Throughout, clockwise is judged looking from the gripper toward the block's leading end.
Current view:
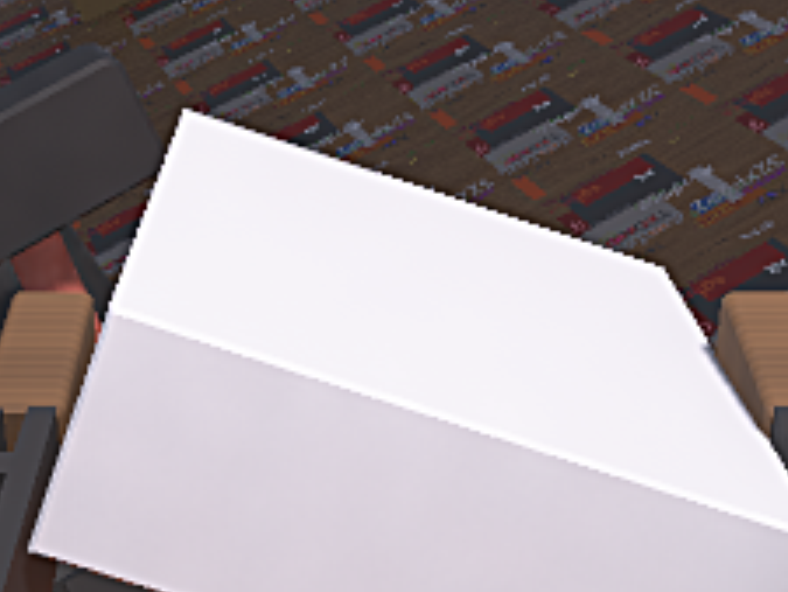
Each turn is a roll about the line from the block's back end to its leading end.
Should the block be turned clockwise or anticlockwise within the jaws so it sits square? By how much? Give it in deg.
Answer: Anticlockwise, 19 deg
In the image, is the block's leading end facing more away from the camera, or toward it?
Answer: Away
